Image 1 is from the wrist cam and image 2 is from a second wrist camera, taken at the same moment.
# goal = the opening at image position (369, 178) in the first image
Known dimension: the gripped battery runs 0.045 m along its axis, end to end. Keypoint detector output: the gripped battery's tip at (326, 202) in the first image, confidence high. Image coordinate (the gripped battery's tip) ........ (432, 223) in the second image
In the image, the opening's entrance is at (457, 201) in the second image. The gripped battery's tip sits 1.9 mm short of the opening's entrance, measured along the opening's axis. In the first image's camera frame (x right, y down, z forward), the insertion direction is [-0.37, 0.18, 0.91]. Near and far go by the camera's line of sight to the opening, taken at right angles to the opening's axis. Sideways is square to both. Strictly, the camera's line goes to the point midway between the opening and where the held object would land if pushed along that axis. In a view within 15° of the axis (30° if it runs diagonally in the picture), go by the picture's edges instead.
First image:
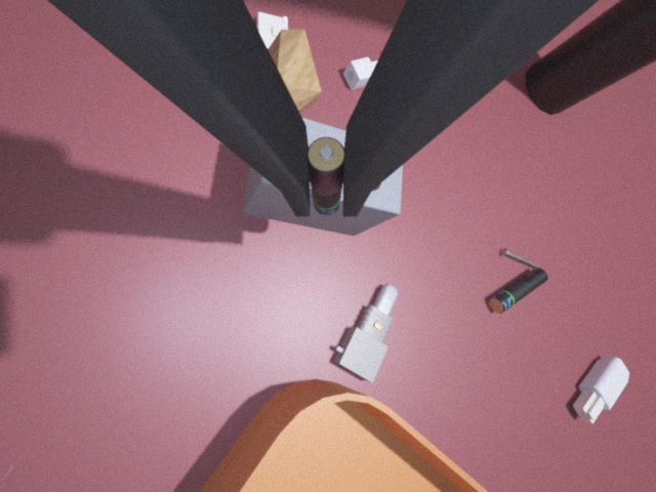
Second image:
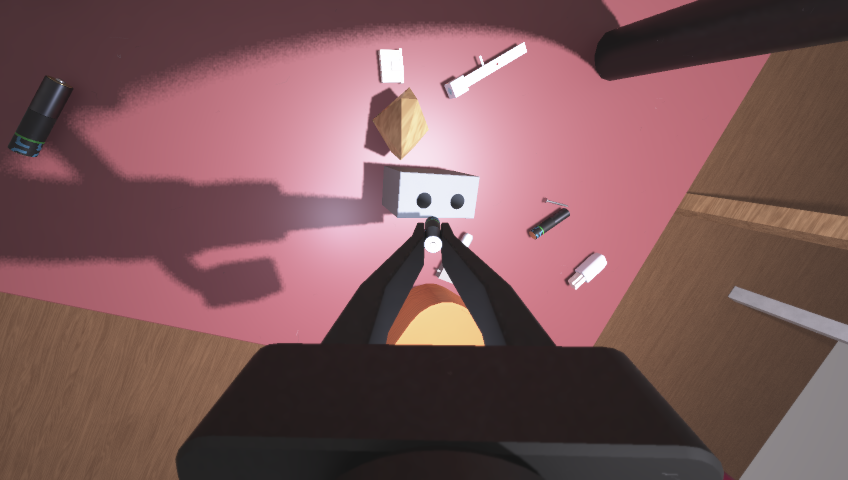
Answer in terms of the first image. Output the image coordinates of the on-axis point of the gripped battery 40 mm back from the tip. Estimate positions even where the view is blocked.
(326, 160)
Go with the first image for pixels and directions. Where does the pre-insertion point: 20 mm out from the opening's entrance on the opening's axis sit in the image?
(395, 159)
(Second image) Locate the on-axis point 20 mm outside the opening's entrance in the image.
(470, 207)
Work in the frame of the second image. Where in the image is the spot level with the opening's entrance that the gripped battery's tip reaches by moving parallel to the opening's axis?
(431, 222)
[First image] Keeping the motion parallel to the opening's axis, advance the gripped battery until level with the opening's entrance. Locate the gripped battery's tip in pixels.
(325, 204)
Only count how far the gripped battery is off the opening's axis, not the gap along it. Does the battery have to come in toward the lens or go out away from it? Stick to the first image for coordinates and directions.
out
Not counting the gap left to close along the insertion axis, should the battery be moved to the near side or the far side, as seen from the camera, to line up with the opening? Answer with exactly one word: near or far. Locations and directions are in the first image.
far
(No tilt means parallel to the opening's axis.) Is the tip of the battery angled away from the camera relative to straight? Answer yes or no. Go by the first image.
yes
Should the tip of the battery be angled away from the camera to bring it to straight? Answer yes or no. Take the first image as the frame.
no
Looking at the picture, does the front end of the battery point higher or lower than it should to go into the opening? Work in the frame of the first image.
lower
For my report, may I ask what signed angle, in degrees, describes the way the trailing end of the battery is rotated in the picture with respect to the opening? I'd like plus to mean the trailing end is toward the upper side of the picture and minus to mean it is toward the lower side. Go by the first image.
+13°
